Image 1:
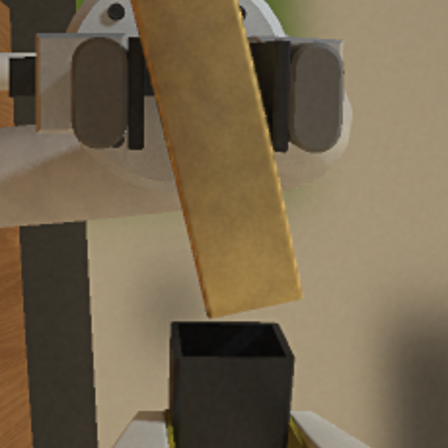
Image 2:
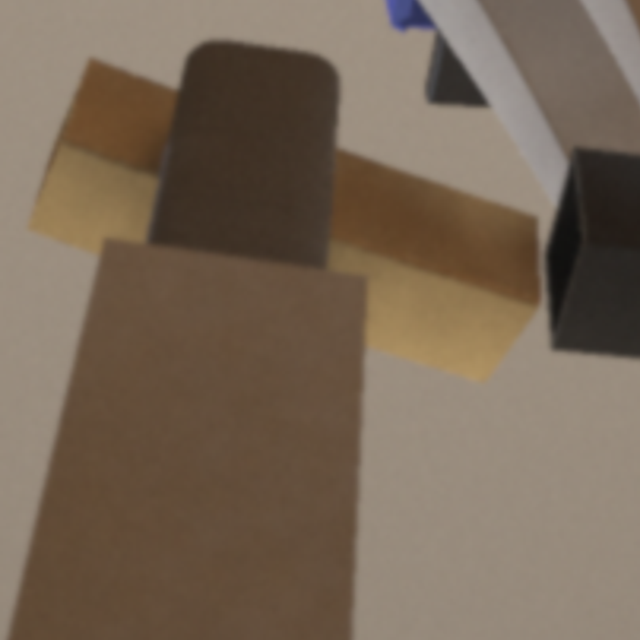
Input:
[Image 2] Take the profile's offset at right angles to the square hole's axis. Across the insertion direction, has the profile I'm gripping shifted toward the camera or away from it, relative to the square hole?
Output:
It has shifted toward the camera.

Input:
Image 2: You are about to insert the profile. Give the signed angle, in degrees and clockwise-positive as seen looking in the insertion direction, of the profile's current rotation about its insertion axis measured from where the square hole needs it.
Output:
+4°

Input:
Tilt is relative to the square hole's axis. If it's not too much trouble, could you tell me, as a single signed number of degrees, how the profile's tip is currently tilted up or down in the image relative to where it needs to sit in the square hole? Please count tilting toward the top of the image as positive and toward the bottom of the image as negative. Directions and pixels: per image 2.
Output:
-11°

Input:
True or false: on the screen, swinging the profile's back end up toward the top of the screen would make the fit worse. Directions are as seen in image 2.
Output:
True

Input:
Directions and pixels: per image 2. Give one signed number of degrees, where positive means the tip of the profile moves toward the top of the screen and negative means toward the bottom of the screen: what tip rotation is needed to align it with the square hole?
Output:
11

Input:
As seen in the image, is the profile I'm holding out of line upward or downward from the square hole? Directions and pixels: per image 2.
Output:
downward

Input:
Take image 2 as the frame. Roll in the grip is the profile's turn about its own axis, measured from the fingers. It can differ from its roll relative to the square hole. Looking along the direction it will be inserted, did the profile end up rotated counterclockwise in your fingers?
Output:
No

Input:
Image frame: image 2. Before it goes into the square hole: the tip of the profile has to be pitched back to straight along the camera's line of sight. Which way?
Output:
Toward the lens

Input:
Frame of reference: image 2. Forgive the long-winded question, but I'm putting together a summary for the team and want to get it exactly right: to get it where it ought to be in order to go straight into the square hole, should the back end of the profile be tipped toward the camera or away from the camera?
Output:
Away

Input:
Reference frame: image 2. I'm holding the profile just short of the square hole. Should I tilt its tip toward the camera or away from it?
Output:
Toward the camera.
